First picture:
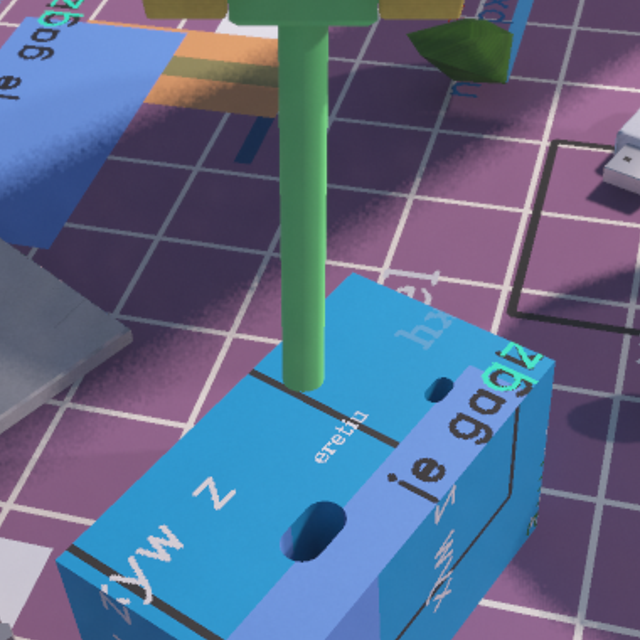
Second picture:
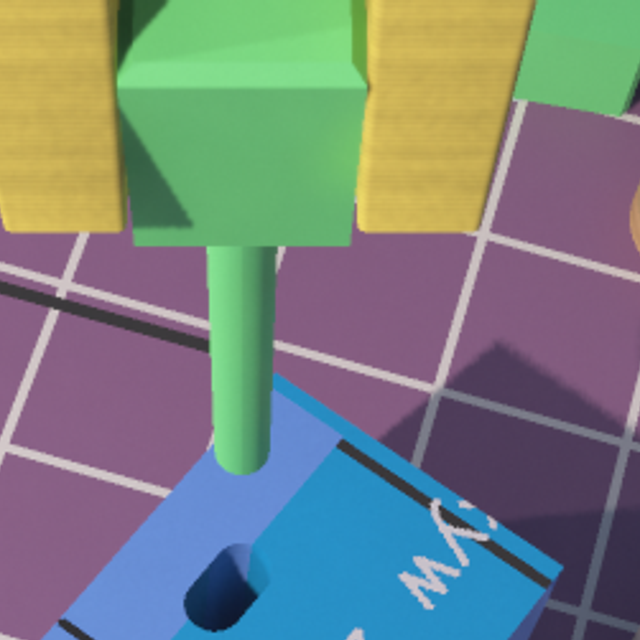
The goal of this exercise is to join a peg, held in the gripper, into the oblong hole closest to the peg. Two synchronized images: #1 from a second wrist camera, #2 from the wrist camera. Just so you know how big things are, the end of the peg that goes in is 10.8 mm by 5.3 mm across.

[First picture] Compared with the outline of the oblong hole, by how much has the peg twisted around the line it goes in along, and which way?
Anticlockwise, 37°.
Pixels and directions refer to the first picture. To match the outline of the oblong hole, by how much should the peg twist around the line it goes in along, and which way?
Clockwise, 37°.
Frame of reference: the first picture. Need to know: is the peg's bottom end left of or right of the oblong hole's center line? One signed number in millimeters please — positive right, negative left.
0.6
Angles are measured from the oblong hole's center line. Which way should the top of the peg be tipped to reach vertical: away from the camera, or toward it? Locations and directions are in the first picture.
toward
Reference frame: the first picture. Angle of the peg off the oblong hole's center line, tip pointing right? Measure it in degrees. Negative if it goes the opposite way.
-4
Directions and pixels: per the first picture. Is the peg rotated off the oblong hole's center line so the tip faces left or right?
Left
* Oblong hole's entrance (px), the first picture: (313, 531)
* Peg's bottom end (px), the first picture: (303, 365)
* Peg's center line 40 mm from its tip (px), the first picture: (303, 80)
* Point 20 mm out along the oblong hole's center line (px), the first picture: (305, 443)
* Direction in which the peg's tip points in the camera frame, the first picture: [0.00, 0.79, 0.62]
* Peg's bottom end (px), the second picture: (242, 422)
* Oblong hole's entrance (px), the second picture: (228, 587)
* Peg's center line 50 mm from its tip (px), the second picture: (242, 149)
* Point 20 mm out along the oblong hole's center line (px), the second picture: (239, 504)
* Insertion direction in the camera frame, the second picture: [-0.06, 0.35, 0.94]
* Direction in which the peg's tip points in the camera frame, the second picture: [0.00, 0.22, 0.98]
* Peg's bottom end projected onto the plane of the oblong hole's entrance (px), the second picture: (223, 583)
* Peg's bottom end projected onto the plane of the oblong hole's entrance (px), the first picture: (317, 533)
